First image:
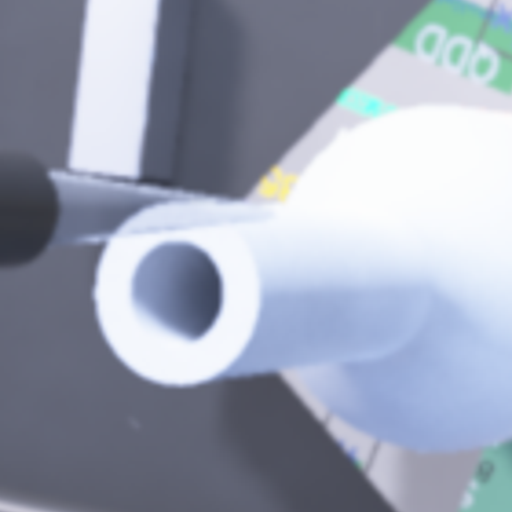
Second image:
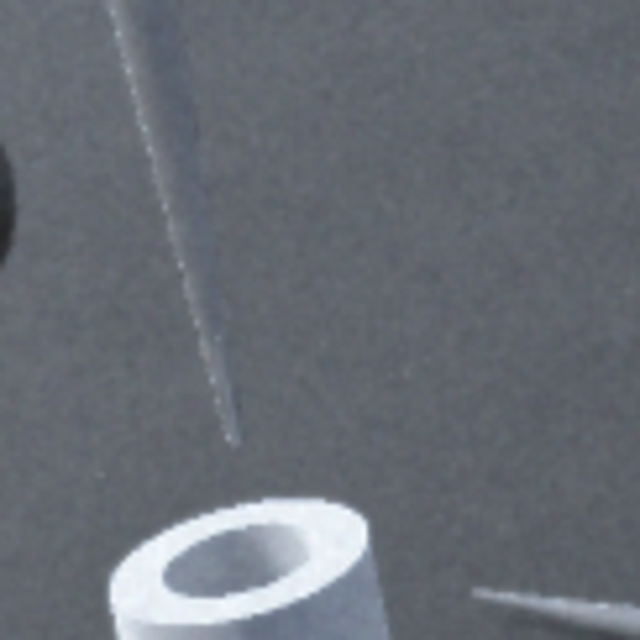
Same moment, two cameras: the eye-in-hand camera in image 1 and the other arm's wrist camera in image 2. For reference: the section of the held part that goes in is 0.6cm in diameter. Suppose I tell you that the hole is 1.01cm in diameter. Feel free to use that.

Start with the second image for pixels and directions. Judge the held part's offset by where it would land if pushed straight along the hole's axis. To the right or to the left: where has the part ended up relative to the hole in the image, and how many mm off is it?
To the right, 1 mm

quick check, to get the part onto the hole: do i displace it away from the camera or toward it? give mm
toward the camera, 13 mm
